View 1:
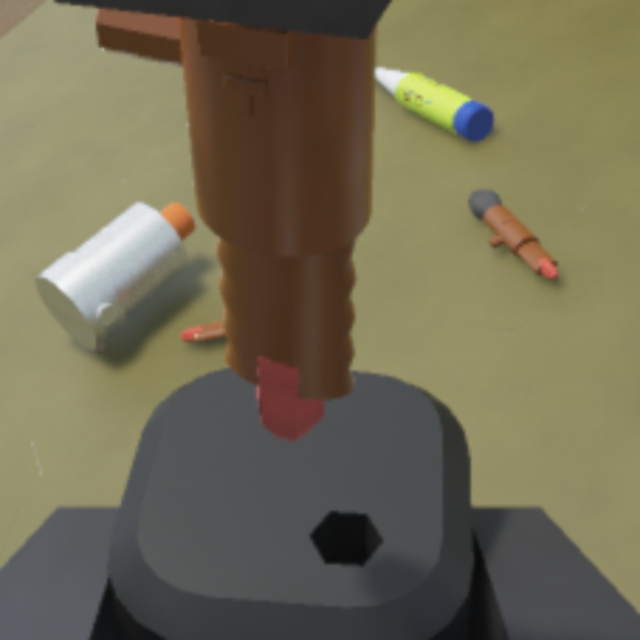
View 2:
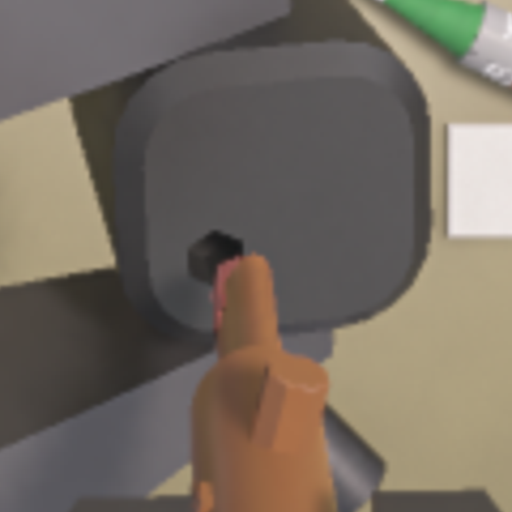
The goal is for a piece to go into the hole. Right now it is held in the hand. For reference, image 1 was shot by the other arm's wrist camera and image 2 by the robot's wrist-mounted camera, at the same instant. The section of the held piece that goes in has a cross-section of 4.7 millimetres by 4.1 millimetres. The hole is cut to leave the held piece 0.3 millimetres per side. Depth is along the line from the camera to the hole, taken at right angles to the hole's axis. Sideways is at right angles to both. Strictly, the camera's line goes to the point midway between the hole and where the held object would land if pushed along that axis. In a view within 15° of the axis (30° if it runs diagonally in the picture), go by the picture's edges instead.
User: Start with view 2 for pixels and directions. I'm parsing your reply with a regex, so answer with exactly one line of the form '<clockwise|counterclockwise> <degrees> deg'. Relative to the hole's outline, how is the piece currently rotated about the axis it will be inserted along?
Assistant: clockwise 14.4 deg
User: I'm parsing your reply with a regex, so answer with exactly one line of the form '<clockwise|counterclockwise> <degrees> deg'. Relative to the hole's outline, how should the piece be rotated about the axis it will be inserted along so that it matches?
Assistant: counterclockwise 14.4 deg
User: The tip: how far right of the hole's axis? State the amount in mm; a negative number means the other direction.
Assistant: +1.4
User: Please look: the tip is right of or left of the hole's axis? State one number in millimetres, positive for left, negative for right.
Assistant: -1.4
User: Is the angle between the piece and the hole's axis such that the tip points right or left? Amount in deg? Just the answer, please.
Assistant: 8.4° right
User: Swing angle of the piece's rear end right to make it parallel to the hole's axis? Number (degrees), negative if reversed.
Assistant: +8.4
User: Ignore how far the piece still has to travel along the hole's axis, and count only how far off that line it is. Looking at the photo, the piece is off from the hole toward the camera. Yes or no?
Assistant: Yes
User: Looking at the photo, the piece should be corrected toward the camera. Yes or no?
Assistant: No
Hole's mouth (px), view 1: (346, 538)
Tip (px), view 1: (290, 427)
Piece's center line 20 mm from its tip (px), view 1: (283, 208)
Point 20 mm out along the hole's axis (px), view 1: (346, 317)
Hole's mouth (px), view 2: (215, 258)
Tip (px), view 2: (239, 270)
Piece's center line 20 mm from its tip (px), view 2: (253, 409)
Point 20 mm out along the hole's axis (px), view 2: (265, 376)
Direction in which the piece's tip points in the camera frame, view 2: [-0.04, -0.26, 0.96]
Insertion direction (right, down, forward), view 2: [-0.19, -0.24, 0.95]
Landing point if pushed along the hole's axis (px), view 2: (215, 217)
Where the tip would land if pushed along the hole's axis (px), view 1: (293, 532)
